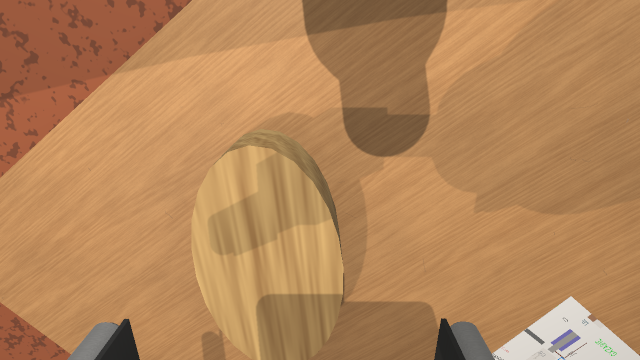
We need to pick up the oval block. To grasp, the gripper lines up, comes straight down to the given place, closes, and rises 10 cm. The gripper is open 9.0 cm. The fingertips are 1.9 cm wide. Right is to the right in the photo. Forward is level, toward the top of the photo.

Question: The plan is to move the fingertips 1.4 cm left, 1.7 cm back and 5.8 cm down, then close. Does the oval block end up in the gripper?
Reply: Yes
